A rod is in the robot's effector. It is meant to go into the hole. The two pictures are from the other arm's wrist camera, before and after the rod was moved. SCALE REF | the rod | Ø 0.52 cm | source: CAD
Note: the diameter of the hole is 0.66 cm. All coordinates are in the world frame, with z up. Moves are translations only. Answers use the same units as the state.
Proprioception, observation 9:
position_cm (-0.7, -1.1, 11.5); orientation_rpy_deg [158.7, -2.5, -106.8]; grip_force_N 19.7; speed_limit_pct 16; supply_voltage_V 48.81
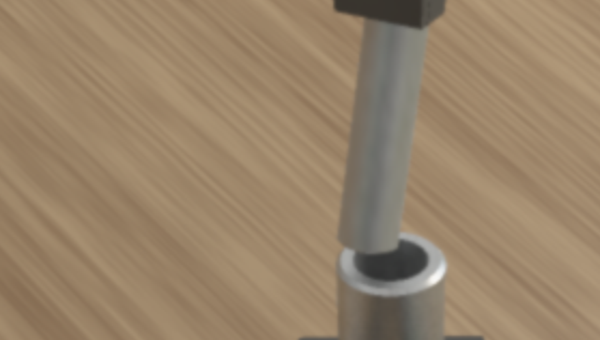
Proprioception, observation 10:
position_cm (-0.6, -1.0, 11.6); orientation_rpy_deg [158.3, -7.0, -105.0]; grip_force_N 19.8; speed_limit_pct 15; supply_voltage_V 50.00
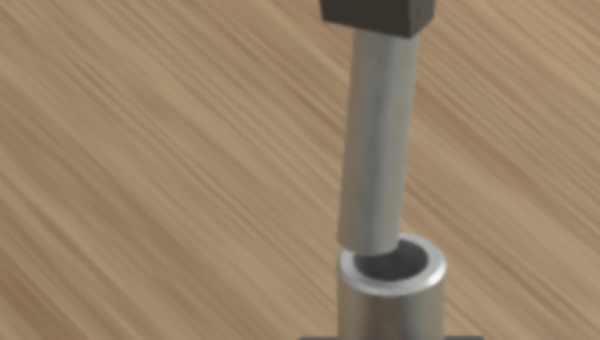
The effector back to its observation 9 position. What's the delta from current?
(-0.1, -0.1, -0.1)
